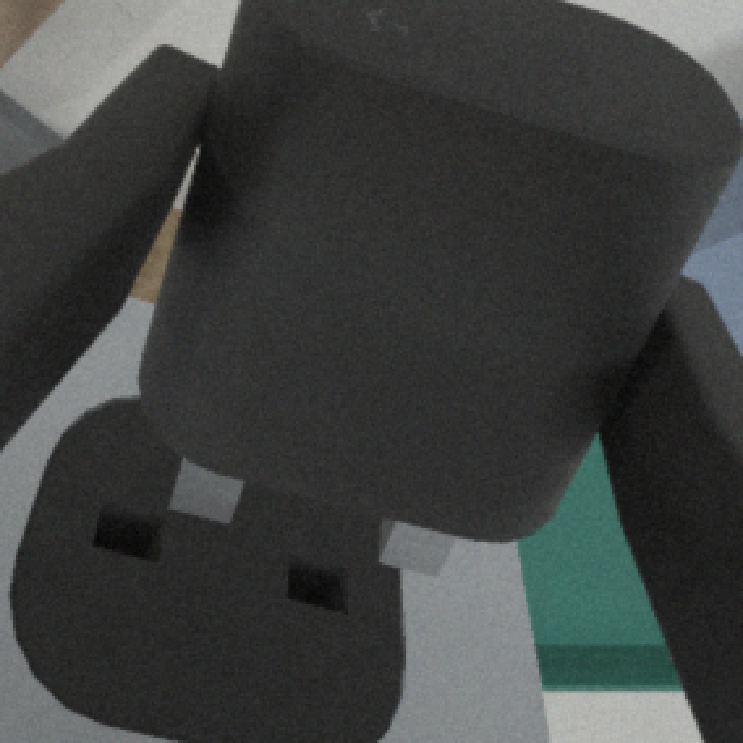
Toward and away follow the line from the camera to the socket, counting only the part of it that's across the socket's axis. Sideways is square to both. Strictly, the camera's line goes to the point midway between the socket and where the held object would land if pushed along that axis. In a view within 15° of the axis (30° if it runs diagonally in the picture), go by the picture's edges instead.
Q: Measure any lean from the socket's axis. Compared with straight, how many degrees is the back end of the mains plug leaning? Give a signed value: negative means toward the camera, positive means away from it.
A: -5°
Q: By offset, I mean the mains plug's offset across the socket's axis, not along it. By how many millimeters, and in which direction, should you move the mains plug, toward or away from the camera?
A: 1.0 mm away from the camera
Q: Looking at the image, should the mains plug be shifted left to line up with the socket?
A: Yes
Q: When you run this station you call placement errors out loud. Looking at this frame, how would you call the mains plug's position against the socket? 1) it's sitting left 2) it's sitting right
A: 2
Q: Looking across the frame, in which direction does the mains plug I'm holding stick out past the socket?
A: To the right.
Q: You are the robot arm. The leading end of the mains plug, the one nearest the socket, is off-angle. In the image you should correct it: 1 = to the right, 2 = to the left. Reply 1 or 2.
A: 2
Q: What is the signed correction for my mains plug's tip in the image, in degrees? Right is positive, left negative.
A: -8°
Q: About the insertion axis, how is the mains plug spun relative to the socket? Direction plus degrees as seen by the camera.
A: CW 5°
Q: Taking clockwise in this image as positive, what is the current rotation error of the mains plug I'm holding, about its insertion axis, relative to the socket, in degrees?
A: +5°
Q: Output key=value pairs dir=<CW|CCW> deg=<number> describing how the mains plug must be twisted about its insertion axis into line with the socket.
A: dir=CCW deg=5
